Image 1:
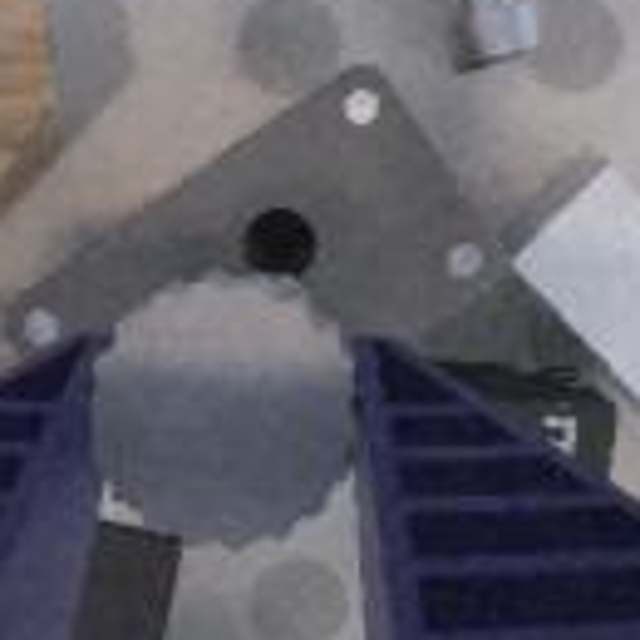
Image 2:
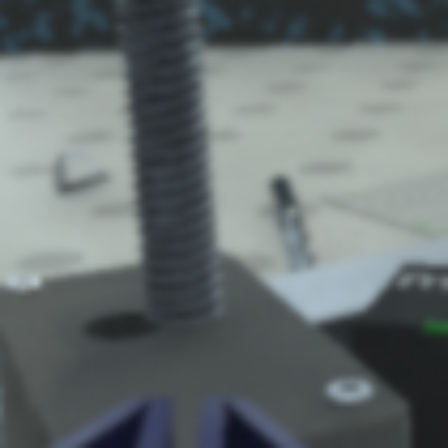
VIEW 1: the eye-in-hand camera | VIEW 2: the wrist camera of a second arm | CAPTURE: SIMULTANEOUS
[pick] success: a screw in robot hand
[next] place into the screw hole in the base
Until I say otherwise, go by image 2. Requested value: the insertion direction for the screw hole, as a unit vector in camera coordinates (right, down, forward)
[0.06, 0.97, 0.25]
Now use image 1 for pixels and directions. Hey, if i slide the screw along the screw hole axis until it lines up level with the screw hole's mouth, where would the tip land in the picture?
(277,305)
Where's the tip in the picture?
(276,307)
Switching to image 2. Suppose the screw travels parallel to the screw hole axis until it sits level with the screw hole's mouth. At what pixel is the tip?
(186,329)
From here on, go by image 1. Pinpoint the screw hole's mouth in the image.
(279,245)
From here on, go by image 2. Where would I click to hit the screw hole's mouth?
(123,325)
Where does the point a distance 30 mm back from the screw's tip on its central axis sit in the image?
(163,71)
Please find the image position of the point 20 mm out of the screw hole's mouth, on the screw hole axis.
(108,169)
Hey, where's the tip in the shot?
(184,312)
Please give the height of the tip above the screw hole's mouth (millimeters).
2.2 mm
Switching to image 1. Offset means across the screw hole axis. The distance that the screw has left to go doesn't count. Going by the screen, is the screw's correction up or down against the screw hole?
The correction is up on the screen.
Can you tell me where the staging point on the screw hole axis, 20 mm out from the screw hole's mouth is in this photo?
(276,258)
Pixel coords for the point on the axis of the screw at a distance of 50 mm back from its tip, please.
(239,382)
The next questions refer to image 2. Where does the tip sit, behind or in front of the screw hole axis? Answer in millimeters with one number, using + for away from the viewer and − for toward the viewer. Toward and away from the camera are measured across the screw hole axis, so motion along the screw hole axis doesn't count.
-3.5
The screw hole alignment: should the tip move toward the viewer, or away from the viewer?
Away
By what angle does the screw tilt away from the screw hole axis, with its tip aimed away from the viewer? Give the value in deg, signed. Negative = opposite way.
+3
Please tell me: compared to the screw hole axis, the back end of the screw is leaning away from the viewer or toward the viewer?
Toward
